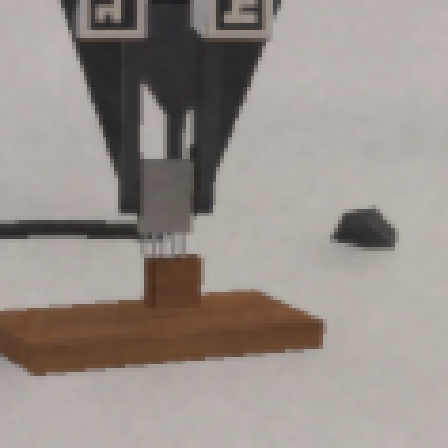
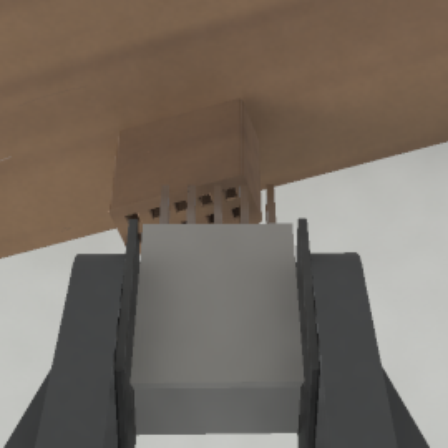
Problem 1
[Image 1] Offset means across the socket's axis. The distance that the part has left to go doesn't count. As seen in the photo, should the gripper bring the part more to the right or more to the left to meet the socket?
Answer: It should bring it more to the right.

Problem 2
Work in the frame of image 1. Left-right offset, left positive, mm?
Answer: 2.8 mm

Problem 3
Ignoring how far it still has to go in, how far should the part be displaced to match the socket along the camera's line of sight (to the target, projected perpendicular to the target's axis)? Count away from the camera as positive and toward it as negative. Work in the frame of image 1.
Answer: +3.5 mm

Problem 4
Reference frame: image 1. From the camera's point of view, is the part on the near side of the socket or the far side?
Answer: The near side.
